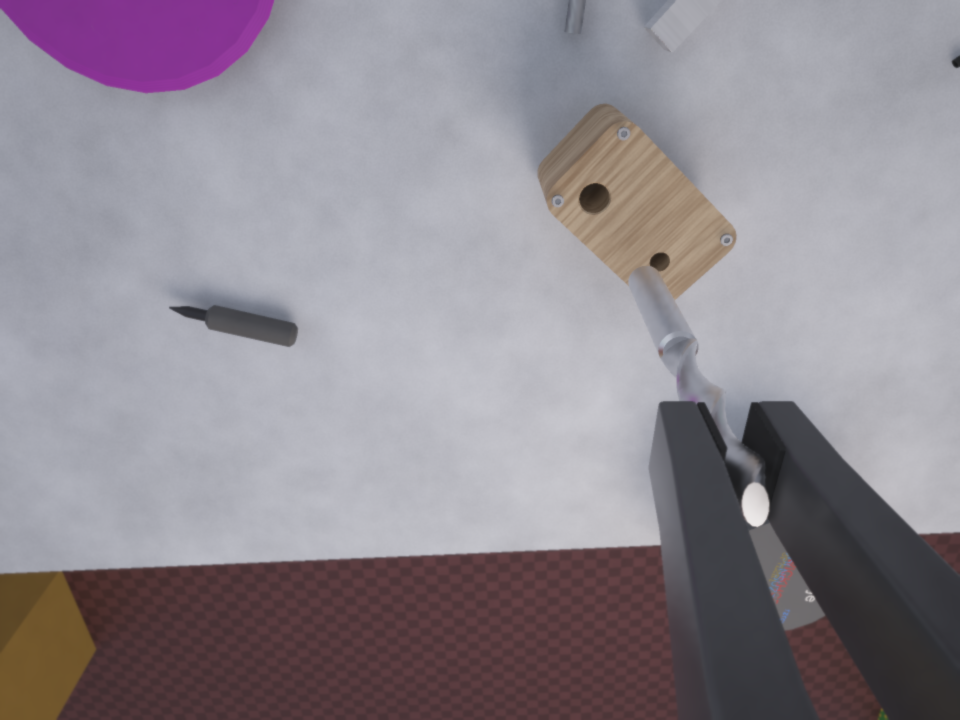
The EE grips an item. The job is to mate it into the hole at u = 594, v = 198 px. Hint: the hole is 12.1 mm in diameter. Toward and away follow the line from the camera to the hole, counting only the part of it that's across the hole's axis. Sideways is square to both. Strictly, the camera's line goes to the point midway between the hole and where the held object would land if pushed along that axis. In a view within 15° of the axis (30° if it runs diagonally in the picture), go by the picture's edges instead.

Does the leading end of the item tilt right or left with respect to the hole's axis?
Right
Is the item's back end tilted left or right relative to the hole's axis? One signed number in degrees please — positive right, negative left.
-2
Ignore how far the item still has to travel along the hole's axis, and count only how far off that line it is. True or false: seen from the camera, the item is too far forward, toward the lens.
False
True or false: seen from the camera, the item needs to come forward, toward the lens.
True
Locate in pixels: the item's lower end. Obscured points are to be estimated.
x=644, y=279
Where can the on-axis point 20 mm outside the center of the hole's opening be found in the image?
x=602, y=212
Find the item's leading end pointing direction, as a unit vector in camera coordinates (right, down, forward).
[0.03, -0.46, 0.89]
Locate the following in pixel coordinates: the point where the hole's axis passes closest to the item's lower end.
x=618, y=240
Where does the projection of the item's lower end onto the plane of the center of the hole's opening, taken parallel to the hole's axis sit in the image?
x=616, y=232
